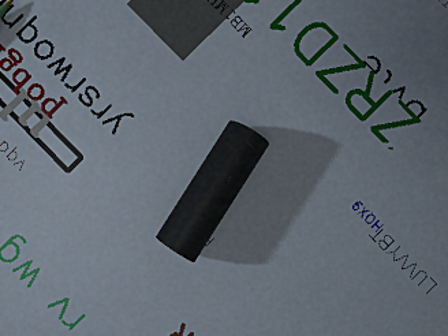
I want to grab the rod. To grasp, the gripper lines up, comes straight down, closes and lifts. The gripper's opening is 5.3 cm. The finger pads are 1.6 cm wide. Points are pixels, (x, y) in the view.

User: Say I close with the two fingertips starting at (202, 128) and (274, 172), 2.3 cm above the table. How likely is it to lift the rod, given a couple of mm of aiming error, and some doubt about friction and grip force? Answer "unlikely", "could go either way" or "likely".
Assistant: could go either way
